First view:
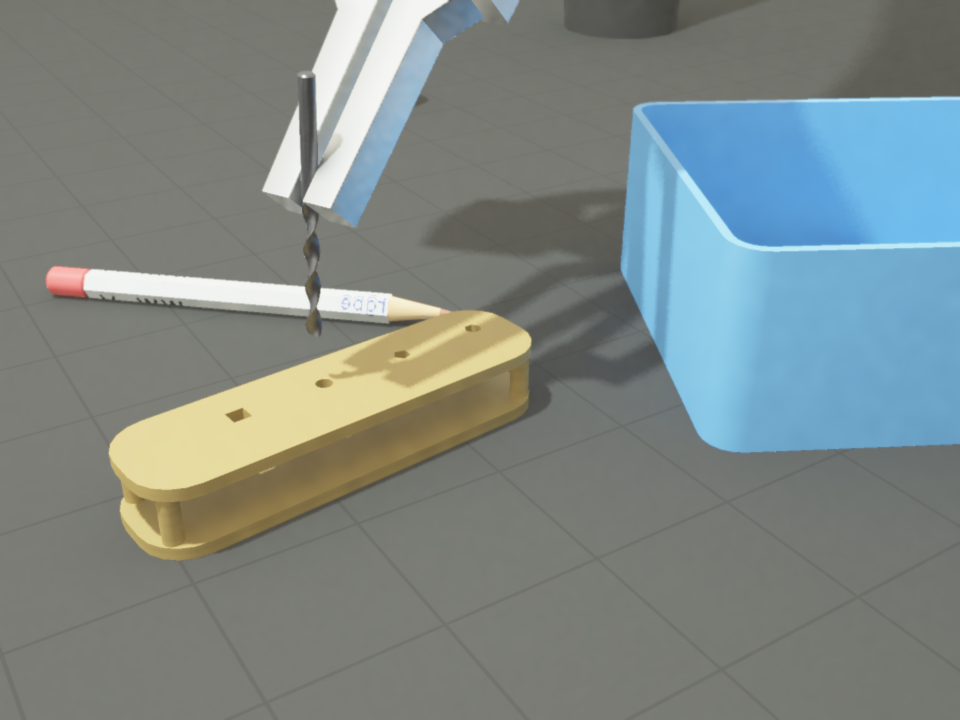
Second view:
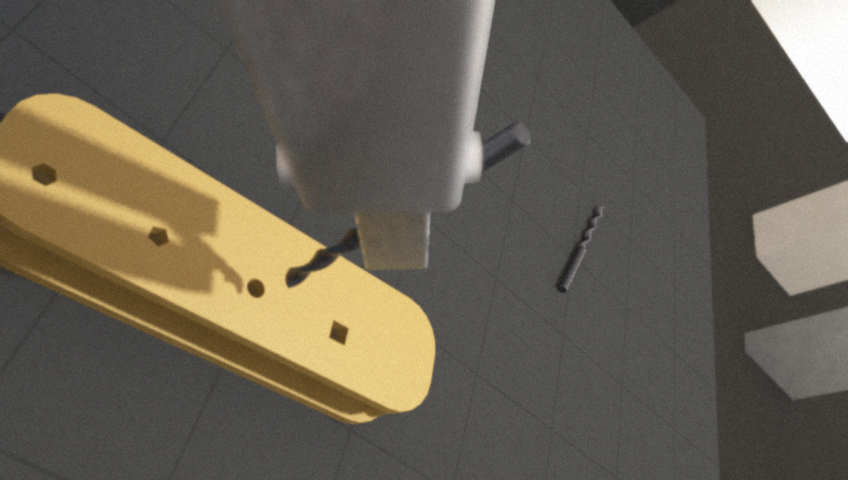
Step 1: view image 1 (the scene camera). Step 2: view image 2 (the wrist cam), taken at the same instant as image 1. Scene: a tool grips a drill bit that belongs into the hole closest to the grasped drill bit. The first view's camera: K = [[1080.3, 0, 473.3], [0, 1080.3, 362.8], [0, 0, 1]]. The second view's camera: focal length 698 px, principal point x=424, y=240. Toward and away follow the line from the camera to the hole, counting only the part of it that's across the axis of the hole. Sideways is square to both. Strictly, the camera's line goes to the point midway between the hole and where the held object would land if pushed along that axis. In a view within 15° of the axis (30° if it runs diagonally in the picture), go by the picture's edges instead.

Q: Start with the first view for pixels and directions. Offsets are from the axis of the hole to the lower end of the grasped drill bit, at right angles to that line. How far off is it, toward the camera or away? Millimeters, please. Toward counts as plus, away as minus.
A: -1.6 mm
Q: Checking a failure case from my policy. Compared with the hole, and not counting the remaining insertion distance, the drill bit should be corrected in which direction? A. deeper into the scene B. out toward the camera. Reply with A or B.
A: B
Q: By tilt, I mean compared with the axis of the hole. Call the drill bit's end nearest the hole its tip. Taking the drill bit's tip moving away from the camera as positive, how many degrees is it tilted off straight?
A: 2°
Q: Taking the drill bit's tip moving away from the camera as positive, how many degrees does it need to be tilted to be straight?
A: -2°
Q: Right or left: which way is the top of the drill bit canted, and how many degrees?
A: Right, 2 degrees
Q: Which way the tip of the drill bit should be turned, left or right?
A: It should be turned to the right.
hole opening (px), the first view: x=324, y=383
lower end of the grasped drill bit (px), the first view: x=314, y=333
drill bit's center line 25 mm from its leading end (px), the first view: x=311, y=238
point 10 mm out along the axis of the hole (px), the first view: x=321, y=347
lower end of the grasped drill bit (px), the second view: x=288, y=279
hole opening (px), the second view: x=255, y=288
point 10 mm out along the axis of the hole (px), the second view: x=280, y=274
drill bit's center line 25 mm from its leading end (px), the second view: x=364, y=232
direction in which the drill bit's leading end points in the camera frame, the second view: [-0.68, 0.38, 0.63]
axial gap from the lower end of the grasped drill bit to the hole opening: 13.2 mm
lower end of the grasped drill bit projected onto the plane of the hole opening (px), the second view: x=255, y=297
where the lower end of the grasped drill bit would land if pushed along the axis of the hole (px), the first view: x=317, y=380
